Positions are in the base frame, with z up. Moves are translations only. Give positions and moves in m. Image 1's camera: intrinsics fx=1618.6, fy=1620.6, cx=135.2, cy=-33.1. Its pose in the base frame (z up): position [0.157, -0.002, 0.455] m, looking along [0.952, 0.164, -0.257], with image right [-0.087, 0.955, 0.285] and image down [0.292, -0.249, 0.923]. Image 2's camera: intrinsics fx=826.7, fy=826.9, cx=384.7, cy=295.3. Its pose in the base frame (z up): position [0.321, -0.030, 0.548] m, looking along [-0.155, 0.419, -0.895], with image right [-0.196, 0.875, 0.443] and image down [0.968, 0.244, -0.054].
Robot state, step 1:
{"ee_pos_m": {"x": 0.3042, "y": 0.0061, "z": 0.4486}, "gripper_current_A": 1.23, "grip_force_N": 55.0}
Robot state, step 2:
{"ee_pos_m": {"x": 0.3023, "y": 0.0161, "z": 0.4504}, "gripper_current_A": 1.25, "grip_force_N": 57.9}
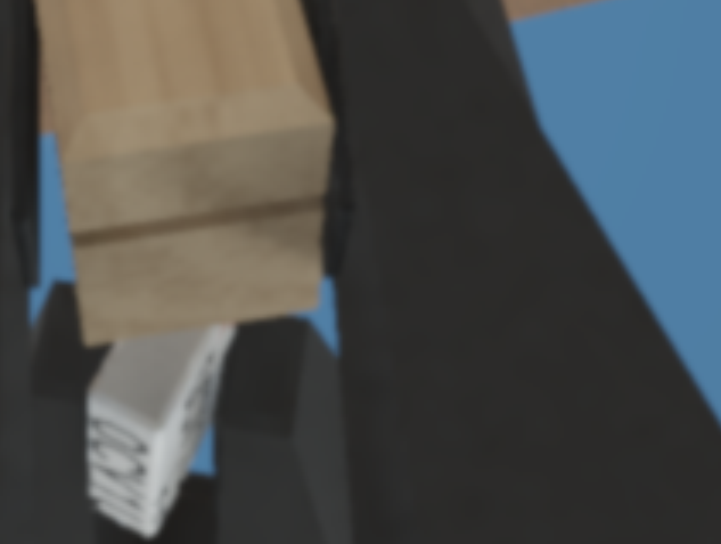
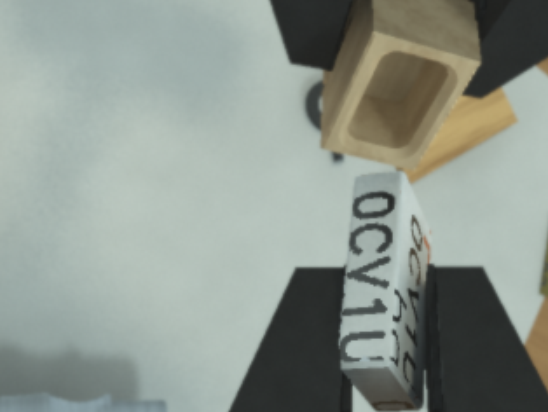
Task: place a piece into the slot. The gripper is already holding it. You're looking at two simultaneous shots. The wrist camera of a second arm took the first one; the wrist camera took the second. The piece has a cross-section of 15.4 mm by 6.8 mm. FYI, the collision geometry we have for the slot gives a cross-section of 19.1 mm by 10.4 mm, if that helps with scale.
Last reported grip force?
57.9 N

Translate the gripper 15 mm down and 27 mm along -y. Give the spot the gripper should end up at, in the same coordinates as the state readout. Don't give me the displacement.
{"x": 0.3023, "y": -0.0109, "z": 0.4354}

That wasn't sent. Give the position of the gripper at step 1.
{"x": 0.3042, "y": 0.0061, "z": 0.4486}

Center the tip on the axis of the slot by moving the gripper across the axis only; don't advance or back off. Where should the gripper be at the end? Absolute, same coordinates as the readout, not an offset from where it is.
{"x": 0.3029, "y": 0.0176, "z": 0.4491}
